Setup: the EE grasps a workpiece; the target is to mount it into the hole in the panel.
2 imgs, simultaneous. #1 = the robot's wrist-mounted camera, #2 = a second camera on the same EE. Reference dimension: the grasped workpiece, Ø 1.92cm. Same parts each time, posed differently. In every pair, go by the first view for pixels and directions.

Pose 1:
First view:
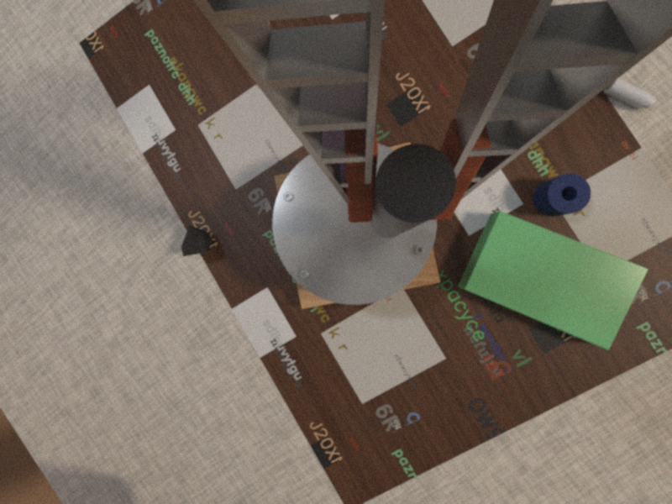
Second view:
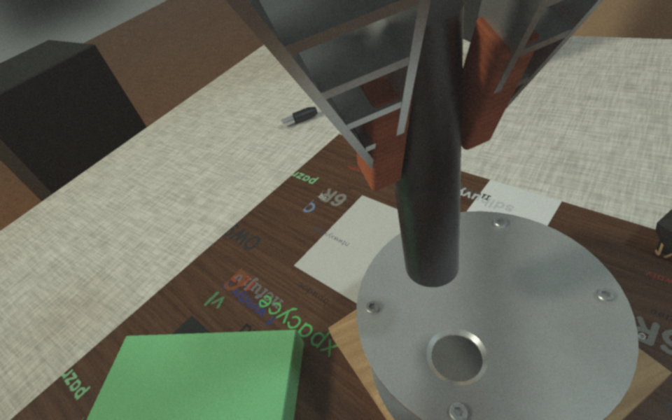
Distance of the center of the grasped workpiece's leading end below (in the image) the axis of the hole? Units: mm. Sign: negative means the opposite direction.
18
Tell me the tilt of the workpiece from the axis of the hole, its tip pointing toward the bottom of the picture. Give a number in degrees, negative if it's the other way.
0
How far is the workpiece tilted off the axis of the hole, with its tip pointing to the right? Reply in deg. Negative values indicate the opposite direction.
0
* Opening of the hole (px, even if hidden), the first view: (385, 198)
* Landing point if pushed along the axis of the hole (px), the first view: (384, 226)
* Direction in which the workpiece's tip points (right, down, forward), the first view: [0.12, -0.01, 0.99]
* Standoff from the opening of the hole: 37 mm

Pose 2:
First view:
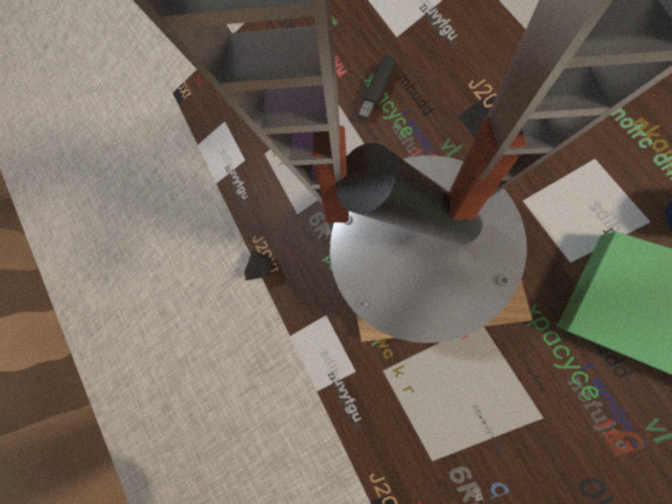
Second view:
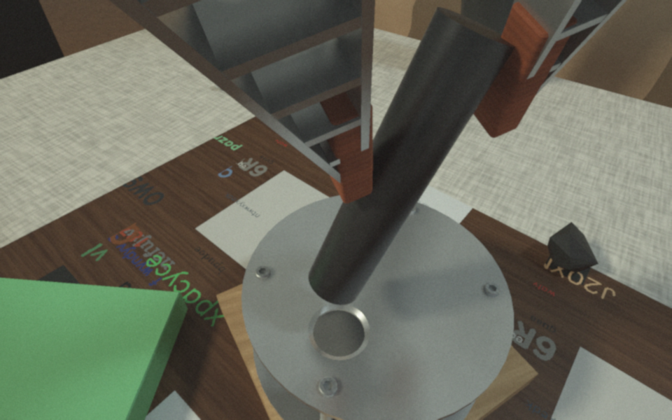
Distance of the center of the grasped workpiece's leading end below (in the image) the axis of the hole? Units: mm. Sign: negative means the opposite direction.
7
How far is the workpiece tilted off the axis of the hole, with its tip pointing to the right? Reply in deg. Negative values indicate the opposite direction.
20
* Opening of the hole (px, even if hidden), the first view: (458, 219)
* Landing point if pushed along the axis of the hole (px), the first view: (458, 231)
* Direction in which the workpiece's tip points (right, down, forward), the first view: [0.63, 0.07, 0.77]
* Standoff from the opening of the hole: 21 mm
